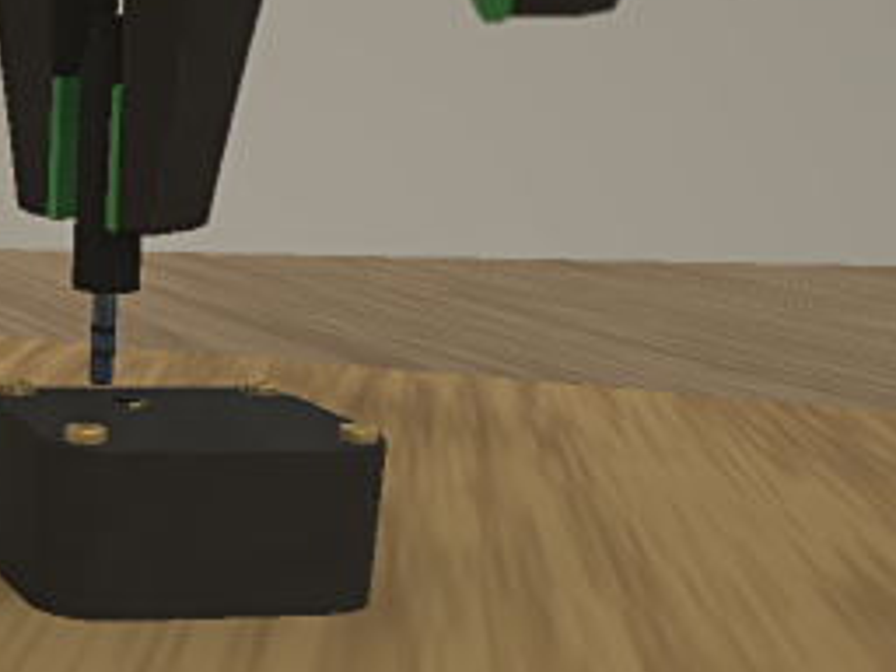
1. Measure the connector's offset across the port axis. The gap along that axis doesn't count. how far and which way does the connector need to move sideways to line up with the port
3.7 mm right
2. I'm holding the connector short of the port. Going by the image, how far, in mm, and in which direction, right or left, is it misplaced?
3.7 mm, left
